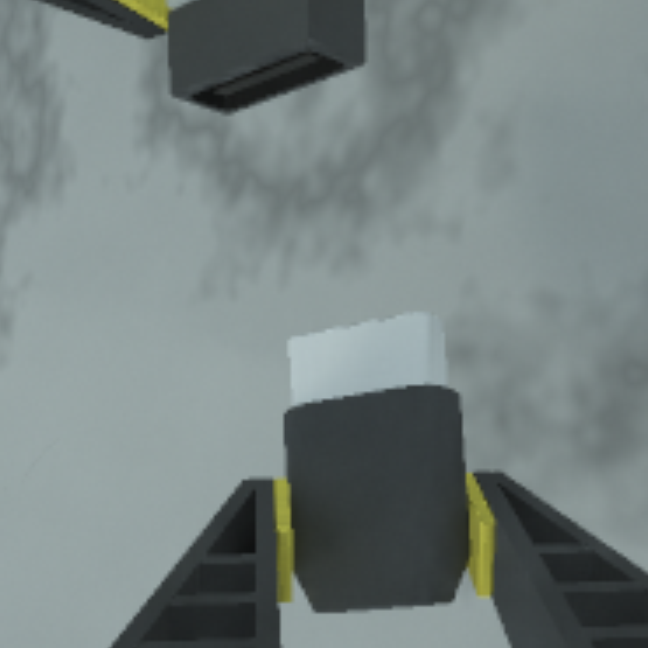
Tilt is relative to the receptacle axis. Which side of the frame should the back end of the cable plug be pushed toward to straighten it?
Left
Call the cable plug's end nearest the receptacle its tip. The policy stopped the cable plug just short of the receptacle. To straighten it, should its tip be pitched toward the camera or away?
Its tip should be pitched toward the camera.
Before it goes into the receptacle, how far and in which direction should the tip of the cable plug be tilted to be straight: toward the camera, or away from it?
6° toward the camera
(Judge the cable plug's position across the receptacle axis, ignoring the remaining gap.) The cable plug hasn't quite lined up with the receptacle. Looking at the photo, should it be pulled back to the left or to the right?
It should be pulled back to the left.
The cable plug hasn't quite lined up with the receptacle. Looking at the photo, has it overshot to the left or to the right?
It has overshot to the right.
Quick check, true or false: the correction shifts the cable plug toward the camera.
True
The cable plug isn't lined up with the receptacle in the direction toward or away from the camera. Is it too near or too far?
Too far
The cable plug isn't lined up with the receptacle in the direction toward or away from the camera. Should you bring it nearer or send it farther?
Nearer
